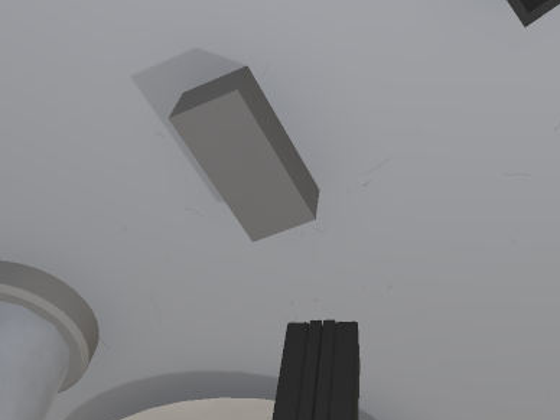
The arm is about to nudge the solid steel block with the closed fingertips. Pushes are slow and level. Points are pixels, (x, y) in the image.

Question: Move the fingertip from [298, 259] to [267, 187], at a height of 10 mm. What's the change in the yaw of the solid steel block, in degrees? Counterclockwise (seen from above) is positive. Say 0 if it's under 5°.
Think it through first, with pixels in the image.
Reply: In the image, it goes mostly up.
The center of mass is at [250, 157]. Projected to the push's height, it's at [251, 153].
The push's line passes through the center of mass.
Pushing up, through the center of mass, slides it with almost no turn.
Answer: 0
